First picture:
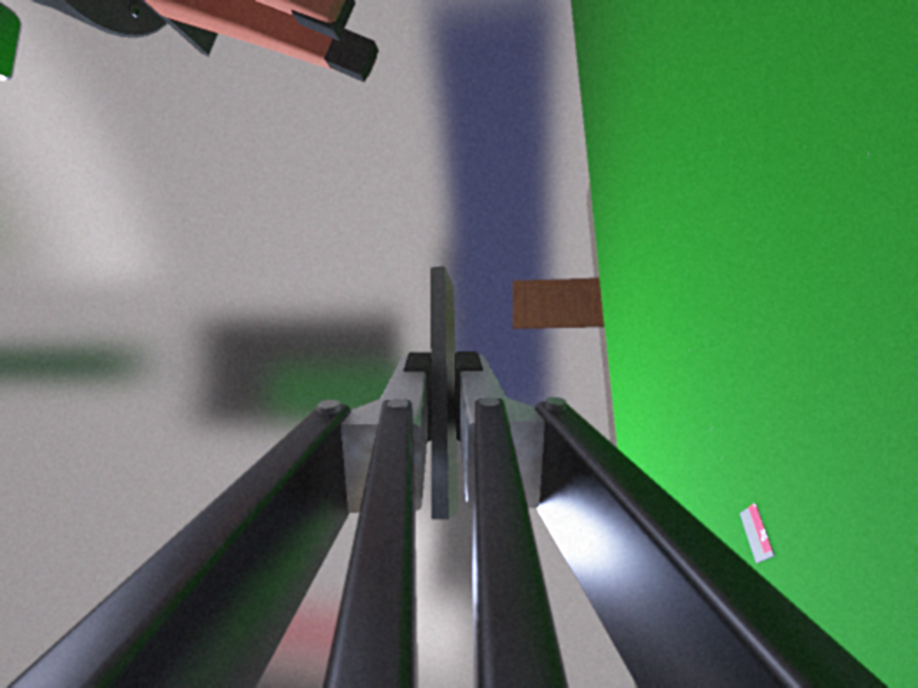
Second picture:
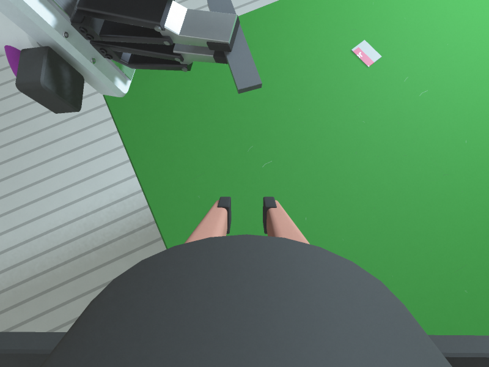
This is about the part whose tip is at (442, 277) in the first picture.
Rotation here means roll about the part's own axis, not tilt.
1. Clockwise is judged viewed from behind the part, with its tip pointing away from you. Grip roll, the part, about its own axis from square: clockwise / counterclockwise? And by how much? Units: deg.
counterclockwise, 12°
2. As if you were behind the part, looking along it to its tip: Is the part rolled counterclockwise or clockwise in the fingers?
counterclockwise
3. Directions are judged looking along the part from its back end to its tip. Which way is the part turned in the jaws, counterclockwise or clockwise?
counterclockwise
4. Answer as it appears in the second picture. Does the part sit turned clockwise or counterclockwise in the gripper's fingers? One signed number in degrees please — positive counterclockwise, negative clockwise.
-12
